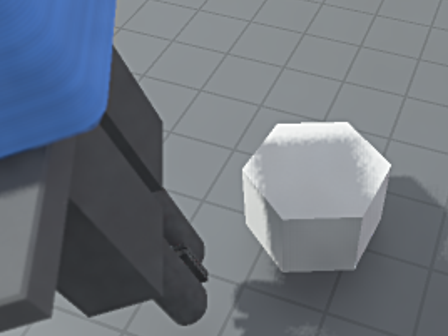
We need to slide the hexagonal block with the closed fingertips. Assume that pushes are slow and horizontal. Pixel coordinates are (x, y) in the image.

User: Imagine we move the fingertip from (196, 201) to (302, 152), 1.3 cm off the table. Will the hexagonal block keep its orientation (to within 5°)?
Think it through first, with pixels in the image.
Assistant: In the image, it goes mostly right.
The center of mass is at (315, 195).
The push's line passes above the center of mass.
Pushing right, above the center of mass, turns it clockwise.
Answer: No.
